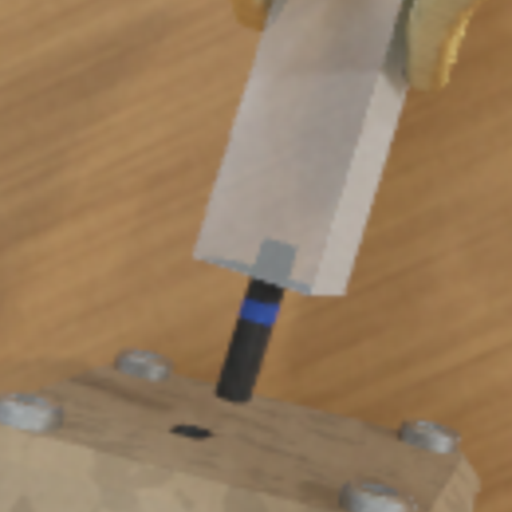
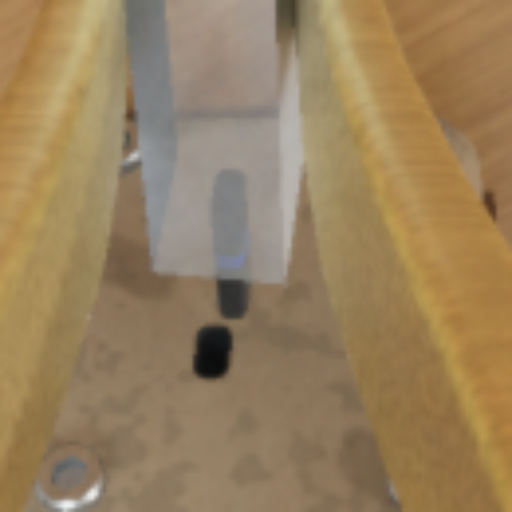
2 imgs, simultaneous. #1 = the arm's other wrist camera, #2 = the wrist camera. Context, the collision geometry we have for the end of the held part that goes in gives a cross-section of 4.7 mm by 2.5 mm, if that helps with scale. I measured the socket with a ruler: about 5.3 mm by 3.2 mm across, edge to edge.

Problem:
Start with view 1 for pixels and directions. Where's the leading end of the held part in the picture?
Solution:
(231, 398)
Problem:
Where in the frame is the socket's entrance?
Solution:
(191, 431)
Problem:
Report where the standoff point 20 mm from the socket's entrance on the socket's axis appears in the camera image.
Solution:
(244, 194)
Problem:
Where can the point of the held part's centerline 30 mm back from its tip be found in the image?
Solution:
(338, 59)
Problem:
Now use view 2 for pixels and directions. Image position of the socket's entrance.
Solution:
(212, 351)
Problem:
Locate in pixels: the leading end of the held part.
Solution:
(235, 297)
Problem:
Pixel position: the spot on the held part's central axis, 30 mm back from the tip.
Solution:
(218, 47)
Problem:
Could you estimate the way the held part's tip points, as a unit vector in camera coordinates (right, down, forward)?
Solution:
[0.05, 0.77, 0.63]
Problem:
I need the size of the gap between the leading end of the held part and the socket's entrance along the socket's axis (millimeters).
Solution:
2.9 mm
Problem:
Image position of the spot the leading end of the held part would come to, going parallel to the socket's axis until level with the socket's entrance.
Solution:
(239, 316)
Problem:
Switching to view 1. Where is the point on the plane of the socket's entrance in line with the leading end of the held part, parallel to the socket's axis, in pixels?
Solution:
(224, 431)
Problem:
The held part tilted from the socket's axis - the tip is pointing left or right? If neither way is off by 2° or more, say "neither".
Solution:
left
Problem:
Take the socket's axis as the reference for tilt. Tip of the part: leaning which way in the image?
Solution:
Left
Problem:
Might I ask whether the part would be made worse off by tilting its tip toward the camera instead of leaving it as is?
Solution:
Yes
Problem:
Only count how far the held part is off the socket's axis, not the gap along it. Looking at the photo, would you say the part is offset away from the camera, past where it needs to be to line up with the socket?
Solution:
Yes
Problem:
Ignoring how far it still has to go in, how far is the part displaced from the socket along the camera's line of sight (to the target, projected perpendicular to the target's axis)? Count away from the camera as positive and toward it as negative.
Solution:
+2.9 mm
